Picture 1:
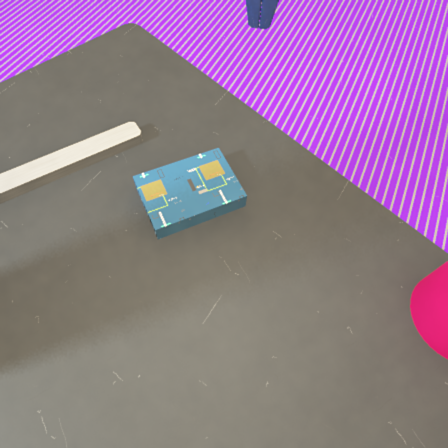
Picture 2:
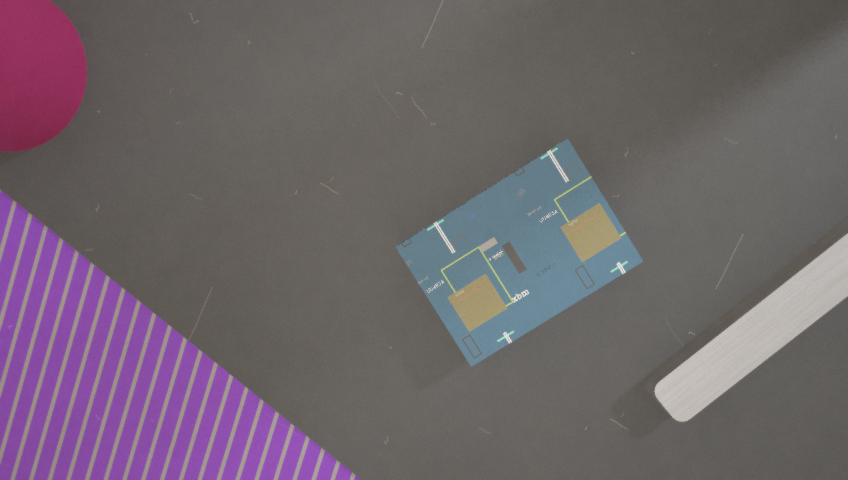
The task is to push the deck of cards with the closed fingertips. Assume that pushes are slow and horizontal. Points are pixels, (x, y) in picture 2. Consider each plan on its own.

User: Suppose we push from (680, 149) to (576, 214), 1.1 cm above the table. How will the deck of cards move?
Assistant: It slides along with almost no turn.

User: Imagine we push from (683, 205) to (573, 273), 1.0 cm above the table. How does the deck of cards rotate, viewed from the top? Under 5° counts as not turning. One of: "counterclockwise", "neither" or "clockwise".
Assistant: clockwise

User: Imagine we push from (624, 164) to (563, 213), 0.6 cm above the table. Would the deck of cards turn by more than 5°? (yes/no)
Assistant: no
